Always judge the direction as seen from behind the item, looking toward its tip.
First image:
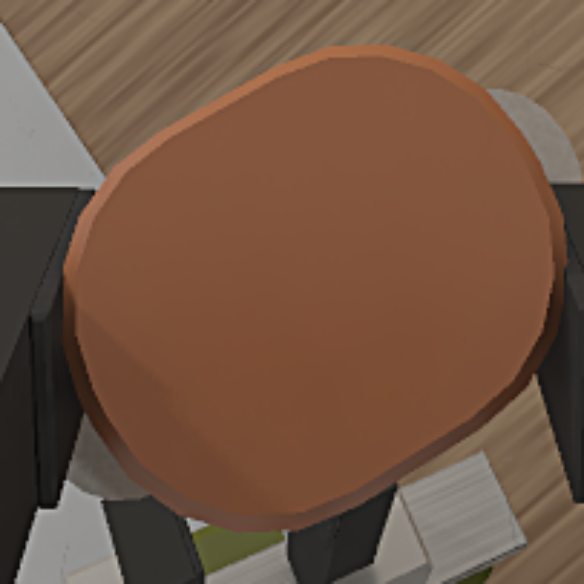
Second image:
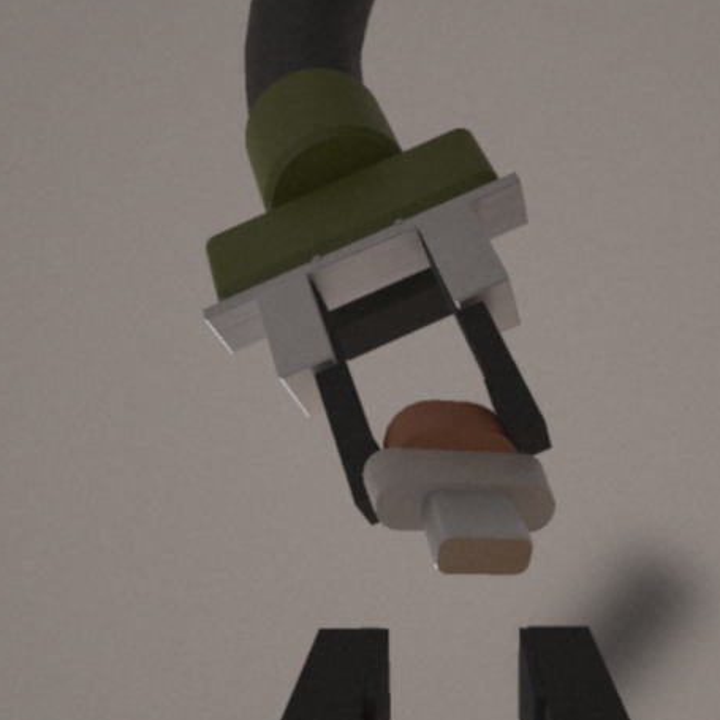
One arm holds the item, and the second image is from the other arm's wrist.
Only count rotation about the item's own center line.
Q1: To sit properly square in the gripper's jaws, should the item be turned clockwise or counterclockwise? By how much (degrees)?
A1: 29° clockwise

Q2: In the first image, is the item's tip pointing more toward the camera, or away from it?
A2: away
